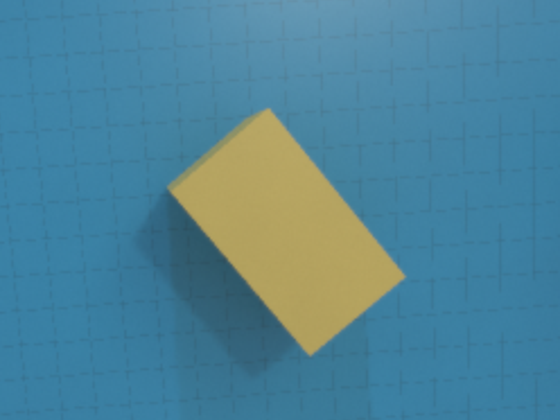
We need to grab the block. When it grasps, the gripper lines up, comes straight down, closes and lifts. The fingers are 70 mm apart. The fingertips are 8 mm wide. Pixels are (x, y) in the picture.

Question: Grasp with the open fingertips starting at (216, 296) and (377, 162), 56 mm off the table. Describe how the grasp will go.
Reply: It's held firmly, and lifts cleanly.
